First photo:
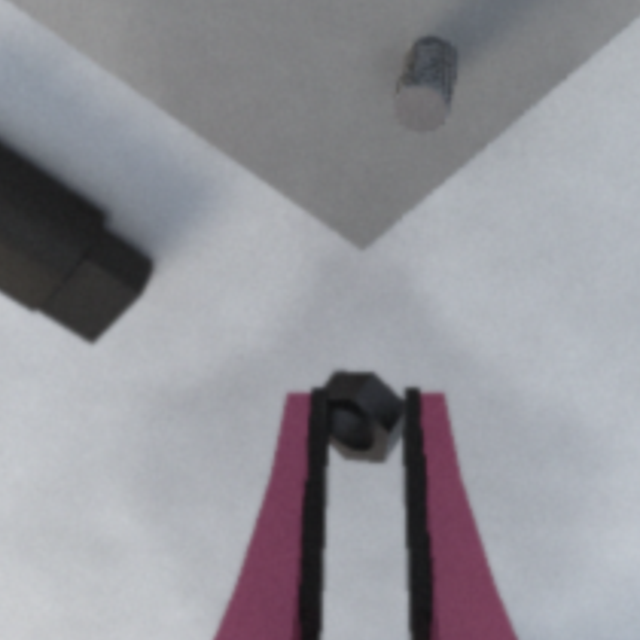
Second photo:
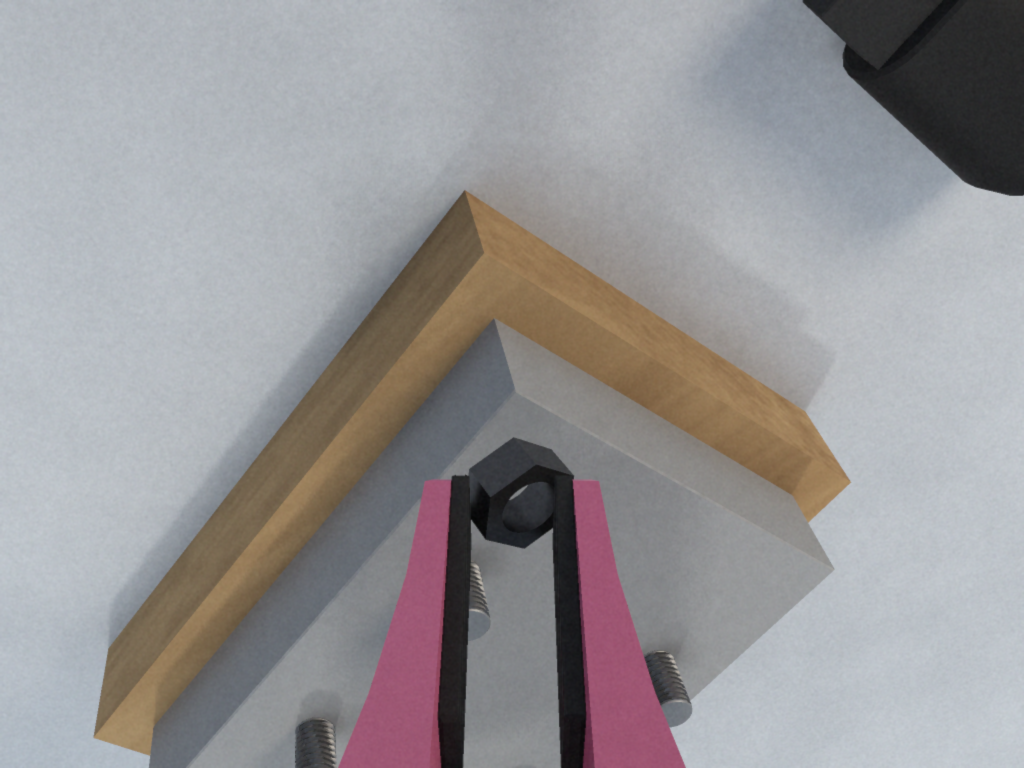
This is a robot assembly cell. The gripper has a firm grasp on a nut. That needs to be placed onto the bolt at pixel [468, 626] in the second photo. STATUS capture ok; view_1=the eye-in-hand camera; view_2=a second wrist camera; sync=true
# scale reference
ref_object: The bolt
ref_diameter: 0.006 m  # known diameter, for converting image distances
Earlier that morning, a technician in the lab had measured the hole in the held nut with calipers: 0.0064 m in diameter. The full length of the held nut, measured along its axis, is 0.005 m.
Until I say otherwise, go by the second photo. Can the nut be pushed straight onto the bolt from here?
Not yet. Swing the nut's back end 18° left and 5° towards the camera, pivoting on its leading end. Shift the nut 7.9 mm left and 32.2 mm away from the camera. Then push it straight on.
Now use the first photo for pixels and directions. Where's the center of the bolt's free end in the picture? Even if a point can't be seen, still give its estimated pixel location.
[420, 109]
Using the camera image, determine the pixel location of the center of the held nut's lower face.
[370, 401]
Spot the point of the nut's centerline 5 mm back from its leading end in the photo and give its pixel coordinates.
[349, 430]
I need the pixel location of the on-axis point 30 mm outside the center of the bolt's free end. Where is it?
[373, 318]
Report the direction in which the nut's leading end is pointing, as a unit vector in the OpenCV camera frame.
[0.46, -0.60, 0.65]
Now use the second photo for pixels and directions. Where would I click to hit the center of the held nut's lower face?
[507, 478]
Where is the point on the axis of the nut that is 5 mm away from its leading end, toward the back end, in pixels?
[529, 507]
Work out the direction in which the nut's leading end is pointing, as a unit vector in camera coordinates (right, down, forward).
[-0.46, -0.53, 0.71]
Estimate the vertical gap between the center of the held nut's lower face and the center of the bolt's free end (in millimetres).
11.3
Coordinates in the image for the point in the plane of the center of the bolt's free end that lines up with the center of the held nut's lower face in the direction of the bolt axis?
[490, 415]
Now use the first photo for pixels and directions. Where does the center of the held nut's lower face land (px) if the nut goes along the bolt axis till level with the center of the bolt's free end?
[384, 331]
